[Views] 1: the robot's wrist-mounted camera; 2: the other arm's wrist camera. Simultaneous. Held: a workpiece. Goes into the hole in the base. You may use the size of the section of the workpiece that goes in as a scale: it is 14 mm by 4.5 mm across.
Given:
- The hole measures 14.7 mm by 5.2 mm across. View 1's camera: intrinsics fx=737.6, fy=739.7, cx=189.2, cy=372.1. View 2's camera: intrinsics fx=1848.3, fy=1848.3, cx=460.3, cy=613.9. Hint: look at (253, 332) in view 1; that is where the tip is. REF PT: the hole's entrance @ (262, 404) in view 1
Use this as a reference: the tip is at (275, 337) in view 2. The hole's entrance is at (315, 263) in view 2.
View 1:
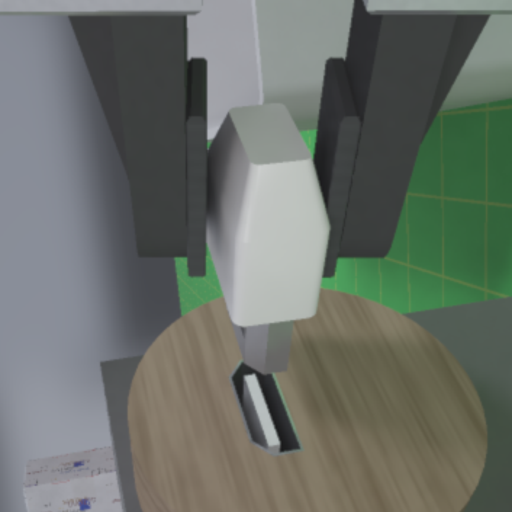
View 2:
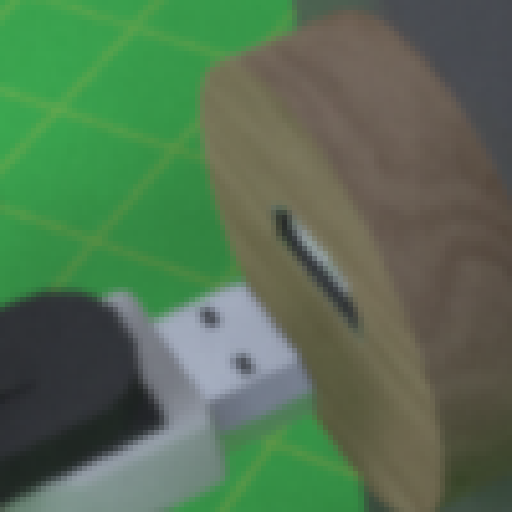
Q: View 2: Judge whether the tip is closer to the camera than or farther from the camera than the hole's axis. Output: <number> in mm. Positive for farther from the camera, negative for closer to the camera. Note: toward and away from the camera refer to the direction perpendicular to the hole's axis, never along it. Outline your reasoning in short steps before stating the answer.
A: View 2: tip at (275, 337), hole at (315, 263)
View 1: tip at (253, 332), hole at (262, 404)
Let g be the gap along the axis, d the offset away from view 2's camera, and s the offset downward in view 2
s ≈ 4.2 mm
In view 2 it looks 5.5 mm out along the axis: 0.96 g + 0.28 d = 5.5
In view 1 it looks -1.9 mm across the axis (right is positive): 0.92 d + 0.38 s = -1.9
Solving: g = 6.8 mm, d = -3.8 mm
=> -3.8

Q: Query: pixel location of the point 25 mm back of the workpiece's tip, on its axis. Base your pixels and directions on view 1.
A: (267, 144)

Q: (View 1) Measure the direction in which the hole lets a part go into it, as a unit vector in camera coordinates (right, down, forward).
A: [0.01, 0.67, 0.74]

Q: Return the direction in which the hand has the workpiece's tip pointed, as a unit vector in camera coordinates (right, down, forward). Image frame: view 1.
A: [0.01, 0.67, 0.74]

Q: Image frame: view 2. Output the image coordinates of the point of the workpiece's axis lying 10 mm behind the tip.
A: (167, 388)

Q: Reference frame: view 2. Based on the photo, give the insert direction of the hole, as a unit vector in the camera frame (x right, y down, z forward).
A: [0.85, -0.45, 0.26]

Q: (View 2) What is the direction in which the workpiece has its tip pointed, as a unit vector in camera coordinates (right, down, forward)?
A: [0.85, -0.45, 0.26]

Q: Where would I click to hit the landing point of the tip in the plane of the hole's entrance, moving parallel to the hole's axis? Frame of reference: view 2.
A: (347, 303)

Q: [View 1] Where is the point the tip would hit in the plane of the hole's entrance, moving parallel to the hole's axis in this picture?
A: (250, 370)
